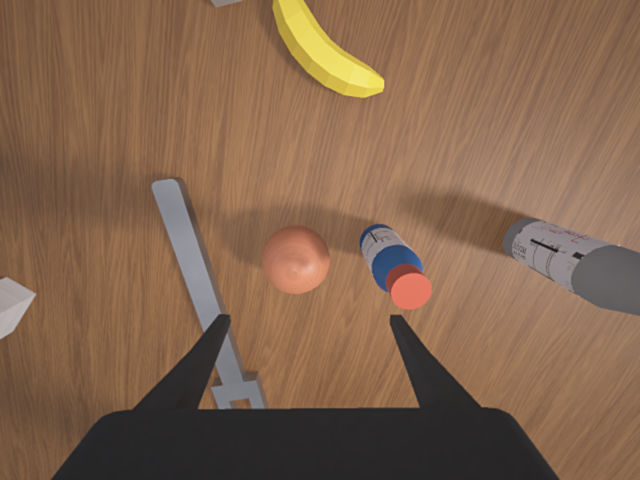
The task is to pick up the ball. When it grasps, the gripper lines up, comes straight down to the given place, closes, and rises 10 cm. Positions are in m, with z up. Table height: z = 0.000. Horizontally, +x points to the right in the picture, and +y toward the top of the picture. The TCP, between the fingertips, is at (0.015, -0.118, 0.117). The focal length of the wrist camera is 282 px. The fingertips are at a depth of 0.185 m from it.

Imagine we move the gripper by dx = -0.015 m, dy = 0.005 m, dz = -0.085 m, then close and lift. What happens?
It's held firmly, and lifts cleanly.

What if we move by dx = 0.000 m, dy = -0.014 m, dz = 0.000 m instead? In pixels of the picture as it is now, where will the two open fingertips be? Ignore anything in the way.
(232, 336) and (388, 336)

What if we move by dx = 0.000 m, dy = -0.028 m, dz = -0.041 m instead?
(247, 318) and (374, 318)

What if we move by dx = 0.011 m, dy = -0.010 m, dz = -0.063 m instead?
(263, 284) and (382, 285)

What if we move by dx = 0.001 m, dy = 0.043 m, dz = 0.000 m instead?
(225, 255) and (397, 257)

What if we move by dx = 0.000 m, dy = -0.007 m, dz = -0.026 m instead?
(241, 306) and (380, 306)

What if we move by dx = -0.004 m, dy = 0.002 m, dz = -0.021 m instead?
(232, 299) and (376, 300)

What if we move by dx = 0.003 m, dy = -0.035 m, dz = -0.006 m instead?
(241, 355) and (387, 355)

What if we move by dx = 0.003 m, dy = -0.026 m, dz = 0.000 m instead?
(238, 350) and (390, 350)
